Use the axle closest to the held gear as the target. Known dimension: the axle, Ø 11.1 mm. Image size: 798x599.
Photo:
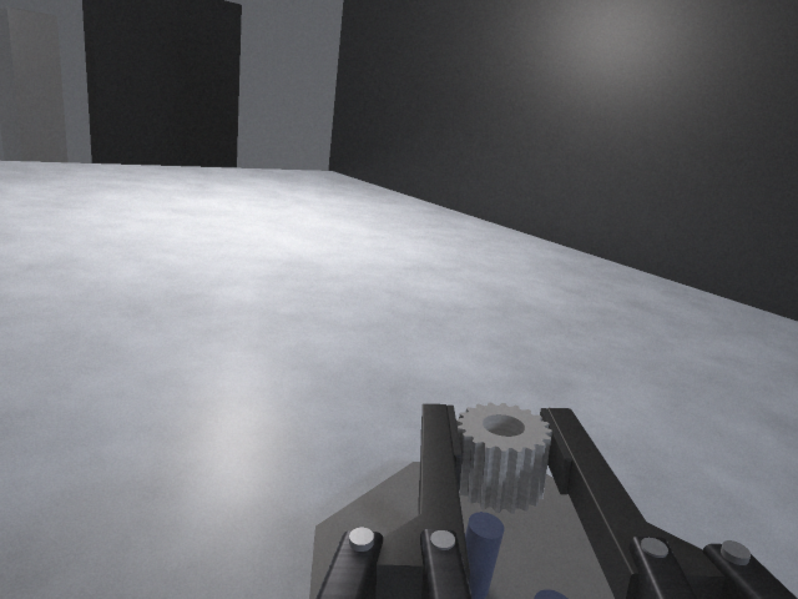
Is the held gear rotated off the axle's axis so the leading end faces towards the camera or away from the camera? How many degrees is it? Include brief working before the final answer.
If it were straight, the held gear would be seen about 54° from end-on
It's seen about 55° from end-on
Its rear end leans 55 - 54 = 1° away from the camera, so its leading end points towards the camera
So: towards, 1 deg
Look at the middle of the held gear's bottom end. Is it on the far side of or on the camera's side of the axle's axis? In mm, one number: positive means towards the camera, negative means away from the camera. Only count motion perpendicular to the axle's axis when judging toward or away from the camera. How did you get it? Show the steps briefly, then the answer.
Leading end at [497, 482], axle at [486, 524]
Gap along the axis ≈ 21.6 mm
Pushed straight on, it lands at [483, 542]
Its miss has a component of 18.1 px towards the camera
Scale that way ≈ 2.35 px/mm
Offset = 18.1 / 2.35 = 7.7 mm
So: +7.7
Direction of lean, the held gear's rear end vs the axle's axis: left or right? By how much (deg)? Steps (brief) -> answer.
Leading end at [497, 482]
10 mm back along its center line: [500, 451]
If it were straight, that would be at [505, 453]
The difference has a component of 4.4 px left
At about 3.78 px/mm, that's 4.4 / 3.78 = 1.2 mm
Its rear end leans asin(1.2 / 10) = 7° that way, so its leading end points right
So: left, 7 deg
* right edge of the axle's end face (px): [504, 531]
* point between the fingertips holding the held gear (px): [495, 421]
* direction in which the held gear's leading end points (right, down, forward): [-0.03, 0.95, 0.30]
